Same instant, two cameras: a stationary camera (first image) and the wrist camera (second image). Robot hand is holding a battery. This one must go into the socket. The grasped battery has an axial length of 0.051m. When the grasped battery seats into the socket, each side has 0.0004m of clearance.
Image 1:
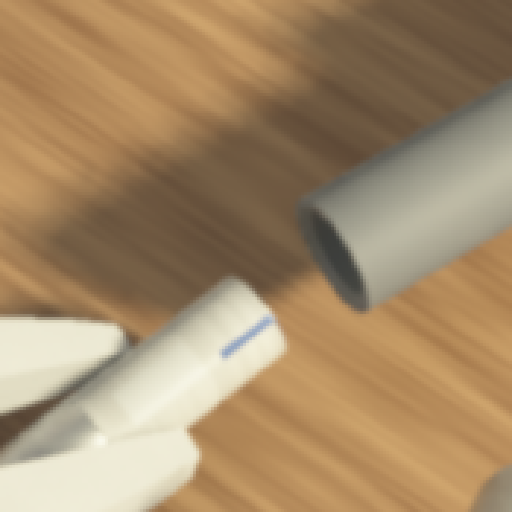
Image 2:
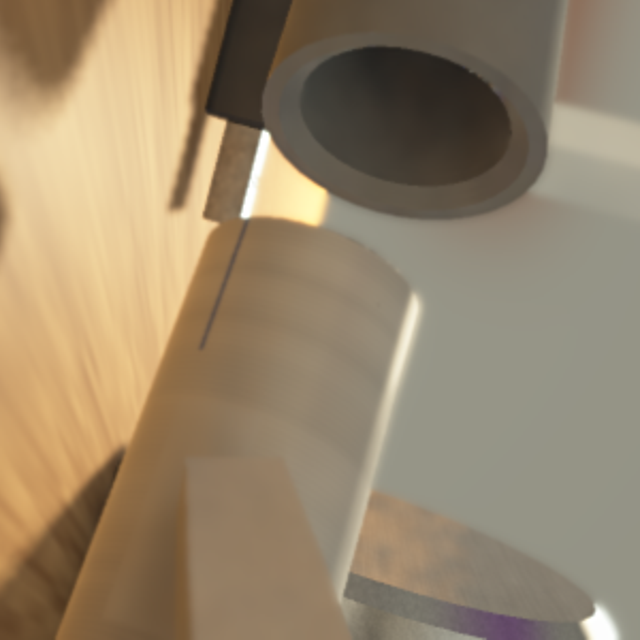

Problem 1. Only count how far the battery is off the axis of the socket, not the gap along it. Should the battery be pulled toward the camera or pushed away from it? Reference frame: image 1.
pulled
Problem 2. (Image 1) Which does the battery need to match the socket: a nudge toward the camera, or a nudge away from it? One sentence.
It needs a nudge toward the camera.
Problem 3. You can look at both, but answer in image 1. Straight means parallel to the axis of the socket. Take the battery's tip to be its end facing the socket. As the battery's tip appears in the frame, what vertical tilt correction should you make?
Tip tilted down
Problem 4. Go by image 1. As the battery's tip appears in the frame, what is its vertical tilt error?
Tip tilted up
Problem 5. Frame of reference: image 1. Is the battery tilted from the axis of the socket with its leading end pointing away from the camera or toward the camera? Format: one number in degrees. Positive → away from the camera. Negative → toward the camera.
1
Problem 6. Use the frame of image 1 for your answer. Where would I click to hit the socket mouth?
[332, 256]
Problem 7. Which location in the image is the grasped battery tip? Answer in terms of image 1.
[256, 314]
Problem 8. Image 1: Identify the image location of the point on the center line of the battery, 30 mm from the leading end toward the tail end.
[98, 435]
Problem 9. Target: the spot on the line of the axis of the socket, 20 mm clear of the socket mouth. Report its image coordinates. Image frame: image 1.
[219, 321]
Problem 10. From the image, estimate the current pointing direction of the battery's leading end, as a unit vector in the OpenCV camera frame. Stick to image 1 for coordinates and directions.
[0.71, -0.53, 0.45]
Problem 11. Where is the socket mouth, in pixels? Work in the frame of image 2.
[399, 132]
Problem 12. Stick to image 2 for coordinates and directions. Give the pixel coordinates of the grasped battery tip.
[310, 273]
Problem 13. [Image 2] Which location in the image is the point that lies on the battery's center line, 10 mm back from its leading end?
[266, 410]
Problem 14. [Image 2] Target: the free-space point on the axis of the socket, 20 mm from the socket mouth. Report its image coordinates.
[345, 369]
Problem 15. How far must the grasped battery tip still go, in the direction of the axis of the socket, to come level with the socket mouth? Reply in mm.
13.8 mm
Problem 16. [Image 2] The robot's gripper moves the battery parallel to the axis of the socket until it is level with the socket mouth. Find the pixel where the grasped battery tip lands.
[350, 119]
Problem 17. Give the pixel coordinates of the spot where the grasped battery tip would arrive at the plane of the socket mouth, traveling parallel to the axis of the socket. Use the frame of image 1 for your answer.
[333, 269]
